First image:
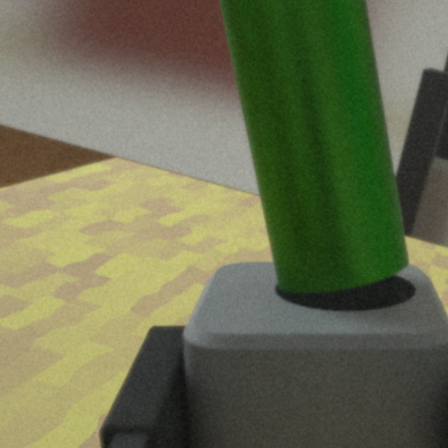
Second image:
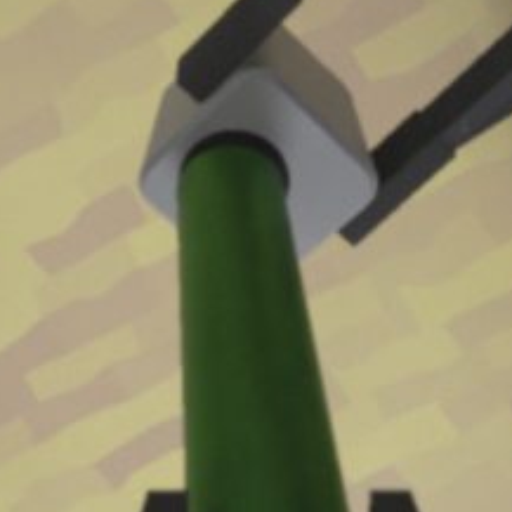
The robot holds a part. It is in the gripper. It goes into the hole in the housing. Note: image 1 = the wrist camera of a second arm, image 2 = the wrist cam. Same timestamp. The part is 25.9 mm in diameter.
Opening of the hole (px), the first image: (345, 287)
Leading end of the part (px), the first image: (343, 272)
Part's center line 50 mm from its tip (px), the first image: (293, 6)
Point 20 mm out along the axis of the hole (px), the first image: (346, 185)
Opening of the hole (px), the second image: (234, 181)
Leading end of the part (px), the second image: (229, 191)
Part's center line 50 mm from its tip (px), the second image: (246, 338)
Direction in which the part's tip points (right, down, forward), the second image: [-0.08, -0.54, 0.84]
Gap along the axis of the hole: 2.6 mm
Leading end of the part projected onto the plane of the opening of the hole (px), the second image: (230, 187)
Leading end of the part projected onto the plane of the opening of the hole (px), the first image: (343, 285)

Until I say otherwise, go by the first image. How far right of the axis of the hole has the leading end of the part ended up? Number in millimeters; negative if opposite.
-0.4

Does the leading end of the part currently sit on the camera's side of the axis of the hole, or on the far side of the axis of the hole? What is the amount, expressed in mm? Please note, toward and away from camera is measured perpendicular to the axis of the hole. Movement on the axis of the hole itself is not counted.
Far side, 1.8 mm

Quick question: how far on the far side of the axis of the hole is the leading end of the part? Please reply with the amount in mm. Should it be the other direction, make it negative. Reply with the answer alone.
1.8

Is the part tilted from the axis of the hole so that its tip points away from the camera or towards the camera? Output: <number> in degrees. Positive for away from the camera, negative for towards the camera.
-3

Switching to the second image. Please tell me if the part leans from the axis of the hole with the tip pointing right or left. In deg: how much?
Left, 6°

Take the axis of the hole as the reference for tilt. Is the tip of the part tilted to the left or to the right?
The tip is tilted to the left.
